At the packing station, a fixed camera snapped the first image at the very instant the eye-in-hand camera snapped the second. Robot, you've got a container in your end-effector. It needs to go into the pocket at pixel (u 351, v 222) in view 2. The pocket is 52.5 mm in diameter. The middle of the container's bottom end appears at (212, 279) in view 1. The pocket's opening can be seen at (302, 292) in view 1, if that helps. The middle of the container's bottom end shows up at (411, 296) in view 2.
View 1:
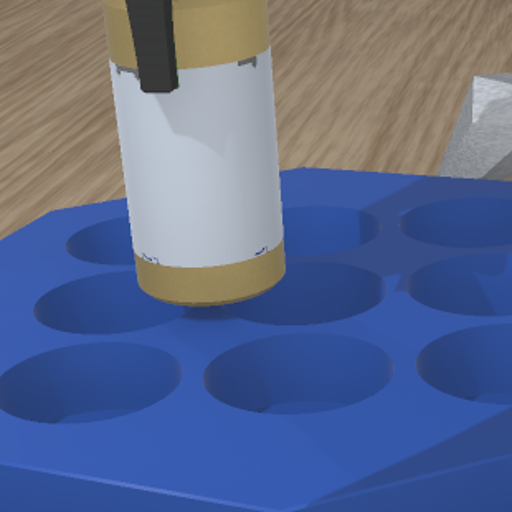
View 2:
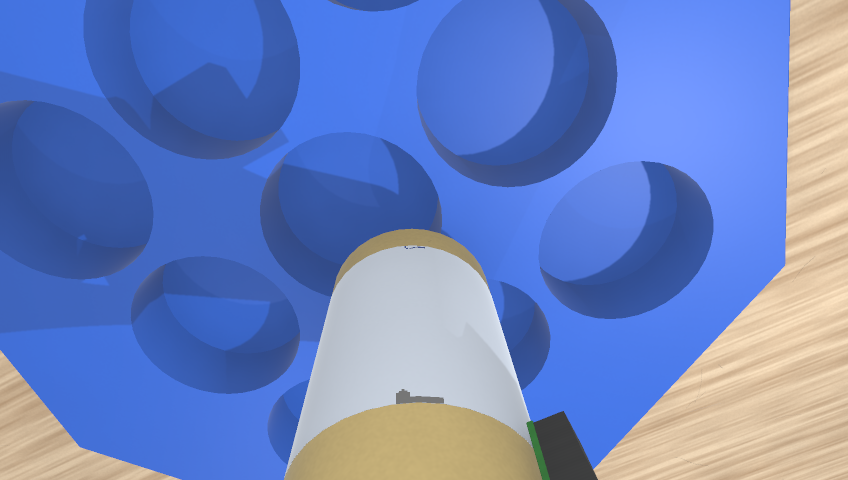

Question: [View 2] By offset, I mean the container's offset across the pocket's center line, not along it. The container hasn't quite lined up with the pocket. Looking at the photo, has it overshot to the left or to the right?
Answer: It has overshot to the right.
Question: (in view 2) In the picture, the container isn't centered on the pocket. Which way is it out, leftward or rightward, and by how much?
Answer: Rightward, 19.7 mm
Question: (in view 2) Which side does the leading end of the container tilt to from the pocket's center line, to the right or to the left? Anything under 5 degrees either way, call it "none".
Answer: none
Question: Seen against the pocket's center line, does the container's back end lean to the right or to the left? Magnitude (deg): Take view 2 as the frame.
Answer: 0 degrees
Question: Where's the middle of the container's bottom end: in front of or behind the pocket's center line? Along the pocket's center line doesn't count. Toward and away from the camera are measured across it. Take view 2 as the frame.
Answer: behind
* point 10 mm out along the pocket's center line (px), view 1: (300, 261)
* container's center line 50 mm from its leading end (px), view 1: (196, 118)
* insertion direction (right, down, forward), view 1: [0.06, 0.86, 0.50]
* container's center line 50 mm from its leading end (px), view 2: (414, 421)
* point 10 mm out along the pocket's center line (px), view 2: (348, 236)
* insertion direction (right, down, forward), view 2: [-0.03, -0.42, 0.91]
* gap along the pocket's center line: 5.2 mm
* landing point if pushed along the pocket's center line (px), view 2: (411, 287)
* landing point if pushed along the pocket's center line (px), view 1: (213, 295)
